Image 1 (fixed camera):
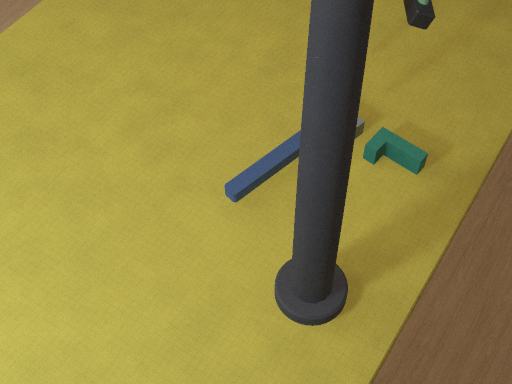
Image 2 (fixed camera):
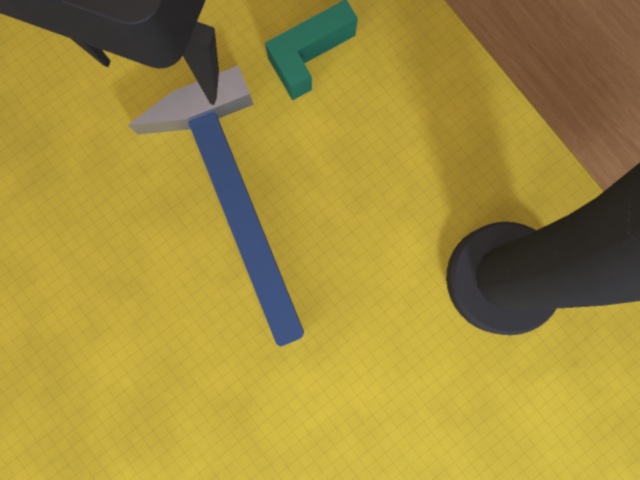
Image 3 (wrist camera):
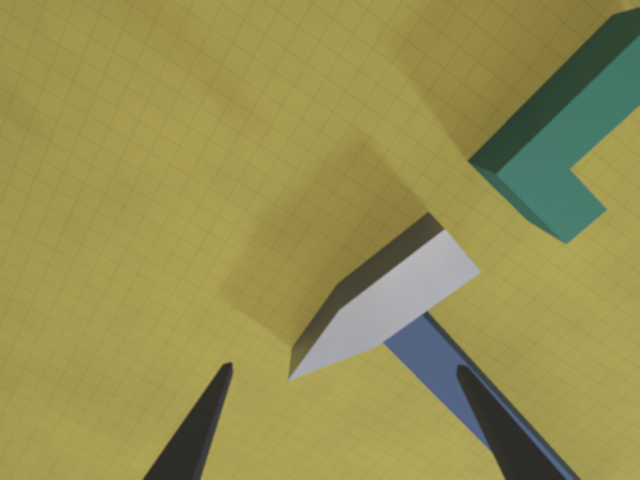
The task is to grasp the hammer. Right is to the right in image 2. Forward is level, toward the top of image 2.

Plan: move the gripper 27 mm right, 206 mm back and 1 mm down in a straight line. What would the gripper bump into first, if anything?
Nothing
